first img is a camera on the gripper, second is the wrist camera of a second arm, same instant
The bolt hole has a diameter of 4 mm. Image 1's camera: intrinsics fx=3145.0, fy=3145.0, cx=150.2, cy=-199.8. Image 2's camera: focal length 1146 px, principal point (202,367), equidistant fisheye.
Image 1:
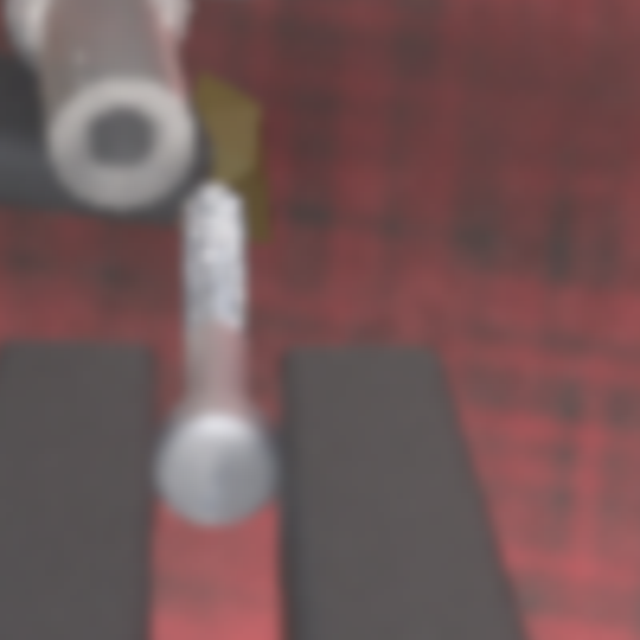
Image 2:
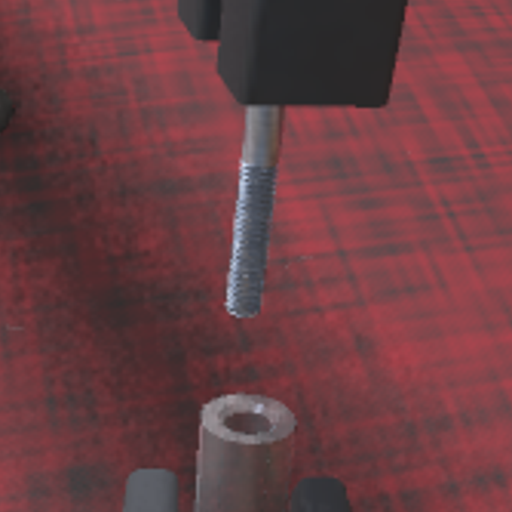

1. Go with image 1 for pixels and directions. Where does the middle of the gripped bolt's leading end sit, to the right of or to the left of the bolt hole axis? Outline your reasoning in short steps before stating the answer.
Tip at (213,211), bolt hole at (122,143)
Gap along the axis ≈ 7.9 mm
Pushed straight in, it lands at (197,142)
Its miss has a component of 74.0 px to the right
Scale that way ≈ 18.19 px/mm
Offset = 74.0 / 18.19 = 4.1 mm
So: right
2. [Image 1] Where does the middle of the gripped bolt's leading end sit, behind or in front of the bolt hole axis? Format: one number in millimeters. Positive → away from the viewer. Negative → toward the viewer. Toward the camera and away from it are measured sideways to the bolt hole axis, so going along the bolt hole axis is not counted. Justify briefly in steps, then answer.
Image 1: tip at (213,211), bolt hole at (122,143)
Image 2: tip at (243,309), bolt hole at (248,417)
Let g be the gap along the axis, d the offset away from image 1's camera, and s the offset to the right in image 1
s ≈ 4.1 mm
In image 1 it looks 4.4 mm out along the axis: 0.46 g + 0.89 d - 0.02 s = 4.4
In image 2 it looks 8.8 mm out along the axis: 0.86 g + 0.25 d + 0.45 s = 8.8
Solving: g = 7.8 mm, d = 1.0 mm
So: 1.0
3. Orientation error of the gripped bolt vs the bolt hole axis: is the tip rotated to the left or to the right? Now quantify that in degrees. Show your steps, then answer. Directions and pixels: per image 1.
Tip at (213,211)
20 mm back along its center line: (216,417)
If it were straight, that would be at (260,415)
The difference has a component of 43.8 px to the left
At about 21.37 px/mm, that's 43.8 / 21.37 = 2.0 mm
Its rear end leans asin(2.0 / 20) = 6° that way, so its tip points to the right
So: 6 deg right
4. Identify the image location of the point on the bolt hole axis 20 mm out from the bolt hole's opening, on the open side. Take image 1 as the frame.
(156,330)
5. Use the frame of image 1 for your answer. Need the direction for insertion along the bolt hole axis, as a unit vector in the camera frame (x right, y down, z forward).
[-0.09, -0.36, 0.93]
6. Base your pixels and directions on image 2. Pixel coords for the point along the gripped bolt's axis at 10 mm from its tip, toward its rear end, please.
(255,199)
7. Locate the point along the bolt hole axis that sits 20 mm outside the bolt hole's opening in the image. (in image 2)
(267,187)
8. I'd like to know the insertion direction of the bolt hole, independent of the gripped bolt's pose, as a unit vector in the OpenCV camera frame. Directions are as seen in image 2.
[-0.05, 0.88, 0.48]
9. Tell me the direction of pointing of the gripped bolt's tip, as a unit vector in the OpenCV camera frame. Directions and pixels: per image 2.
[-0.08, 0.82, 0.56]
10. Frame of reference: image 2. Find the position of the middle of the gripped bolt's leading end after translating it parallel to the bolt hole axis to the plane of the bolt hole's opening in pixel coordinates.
(236,392)
